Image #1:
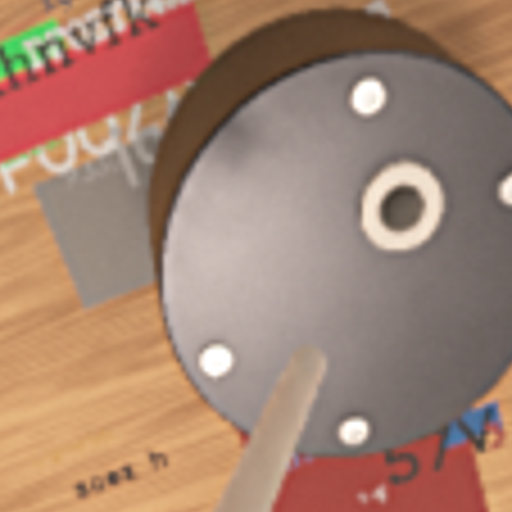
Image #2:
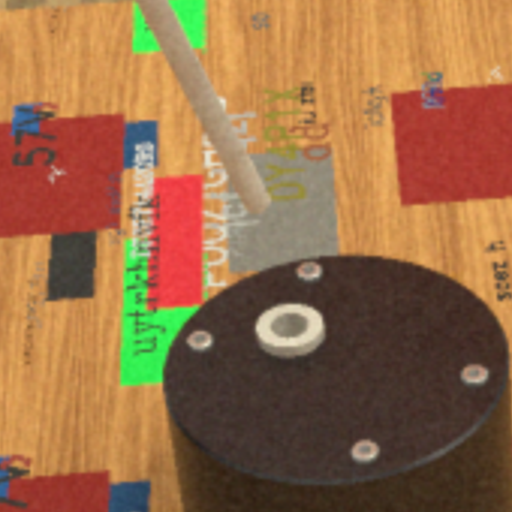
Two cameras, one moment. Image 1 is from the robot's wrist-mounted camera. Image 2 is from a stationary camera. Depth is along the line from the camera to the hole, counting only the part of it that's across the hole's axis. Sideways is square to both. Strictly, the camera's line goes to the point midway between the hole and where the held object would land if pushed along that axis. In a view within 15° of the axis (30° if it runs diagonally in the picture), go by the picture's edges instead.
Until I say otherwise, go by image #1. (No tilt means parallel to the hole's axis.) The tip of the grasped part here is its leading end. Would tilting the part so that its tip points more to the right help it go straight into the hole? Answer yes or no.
no

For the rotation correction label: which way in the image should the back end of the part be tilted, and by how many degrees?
Right, 7°

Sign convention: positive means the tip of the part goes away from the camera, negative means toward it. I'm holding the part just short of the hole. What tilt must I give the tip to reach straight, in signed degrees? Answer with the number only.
-16

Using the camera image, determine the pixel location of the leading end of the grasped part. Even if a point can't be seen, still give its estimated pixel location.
(307, 363)

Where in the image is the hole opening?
(401, 208)

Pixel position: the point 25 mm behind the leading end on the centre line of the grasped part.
(291, 400)

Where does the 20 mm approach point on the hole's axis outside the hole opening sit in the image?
(424, 240)

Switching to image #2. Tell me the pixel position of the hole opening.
(289, 325)

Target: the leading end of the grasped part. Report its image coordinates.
(258, 203)

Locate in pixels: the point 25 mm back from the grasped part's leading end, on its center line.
(218, 127)

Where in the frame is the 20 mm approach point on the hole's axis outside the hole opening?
(282, 260)

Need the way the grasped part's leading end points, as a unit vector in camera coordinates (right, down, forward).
[0.24, 0.58, 0.78]

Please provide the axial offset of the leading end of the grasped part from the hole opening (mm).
58.1

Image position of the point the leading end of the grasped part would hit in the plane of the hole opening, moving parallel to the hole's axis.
(282, 403)

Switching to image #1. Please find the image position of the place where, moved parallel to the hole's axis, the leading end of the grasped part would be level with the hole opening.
(264, 251)
